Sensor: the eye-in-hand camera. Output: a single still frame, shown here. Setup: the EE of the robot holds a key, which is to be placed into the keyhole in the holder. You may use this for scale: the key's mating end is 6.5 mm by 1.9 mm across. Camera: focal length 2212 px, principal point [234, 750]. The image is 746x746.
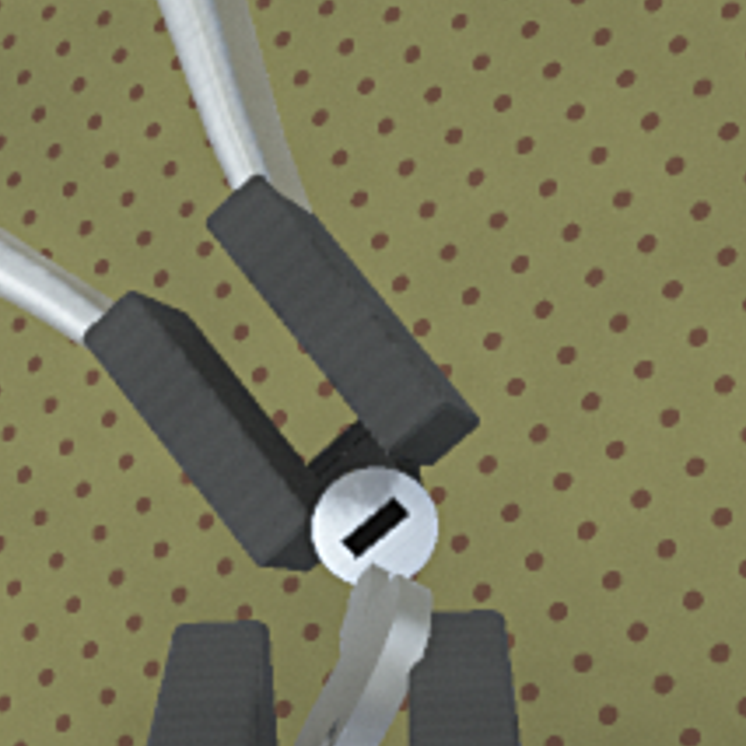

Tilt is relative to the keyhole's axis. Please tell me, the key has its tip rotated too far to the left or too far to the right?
Too far to the right.
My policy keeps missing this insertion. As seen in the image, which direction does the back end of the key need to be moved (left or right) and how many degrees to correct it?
Right, 4 degrees
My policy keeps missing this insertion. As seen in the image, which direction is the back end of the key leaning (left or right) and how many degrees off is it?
Left, 4 degrees
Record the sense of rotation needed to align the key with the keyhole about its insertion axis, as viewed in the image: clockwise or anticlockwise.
clockwise
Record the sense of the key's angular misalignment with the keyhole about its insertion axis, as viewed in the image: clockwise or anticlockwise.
anticlockwise
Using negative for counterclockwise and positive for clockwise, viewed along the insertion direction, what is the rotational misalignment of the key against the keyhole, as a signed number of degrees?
-21°
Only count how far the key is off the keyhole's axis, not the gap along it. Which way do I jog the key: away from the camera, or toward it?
toward
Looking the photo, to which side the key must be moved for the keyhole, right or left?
Right
